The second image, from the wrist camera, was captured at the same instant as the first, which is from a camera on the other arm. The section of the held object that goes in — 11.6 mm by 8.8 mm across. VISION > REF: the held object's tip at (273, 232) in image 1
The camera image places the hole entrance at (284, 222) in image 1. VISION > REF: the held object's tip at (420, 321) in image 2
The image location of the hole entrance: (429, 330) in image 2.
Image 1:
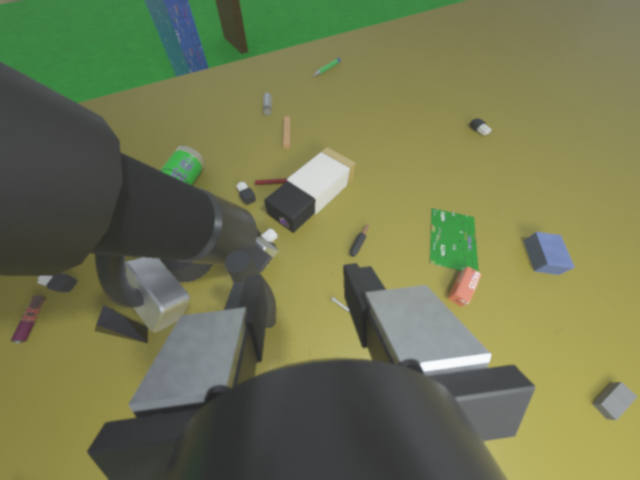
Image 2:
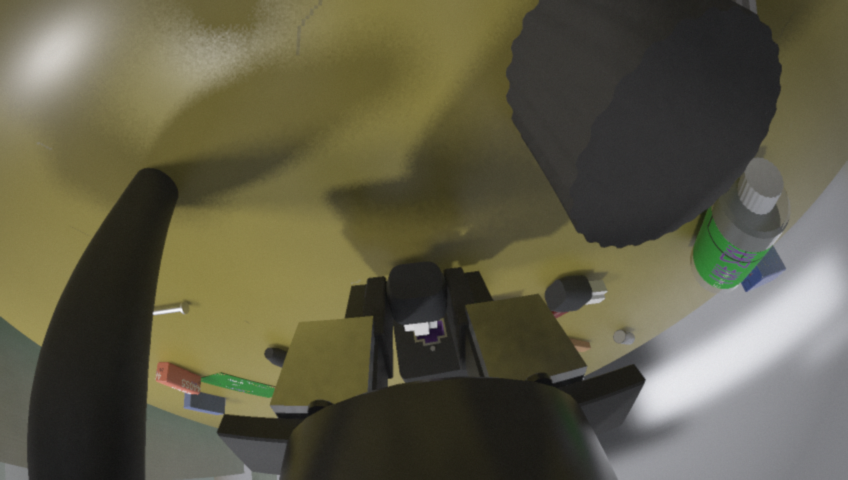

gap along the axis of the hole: 20.3 mm
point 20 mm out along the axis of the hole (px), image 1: (272, 232)
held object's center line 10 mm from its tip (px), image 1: (267, 238)
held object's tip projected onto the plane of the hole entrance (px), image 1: (285, 222)
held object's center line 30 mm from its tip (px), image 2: (415, 283)
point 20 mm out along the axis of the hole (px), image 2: (426, 312)
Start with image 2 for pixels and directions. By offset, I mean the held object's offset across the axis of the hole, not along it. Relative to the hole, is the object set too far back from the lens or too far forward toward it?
Too far forward toward the lens, 3.5 mm.
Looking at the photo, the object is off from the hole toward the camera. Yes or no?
Yes
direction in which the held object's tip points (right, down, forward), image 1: [0.67, -0.63, 0.39]
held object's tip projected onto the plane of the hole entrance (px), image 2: (423, 338)
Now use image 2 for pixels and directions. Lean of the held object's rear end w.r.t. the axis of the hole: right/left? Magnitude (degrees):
right, 2 degrees
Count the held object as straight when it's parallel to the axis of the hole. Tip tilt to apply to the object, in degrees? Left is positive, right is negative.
-2°
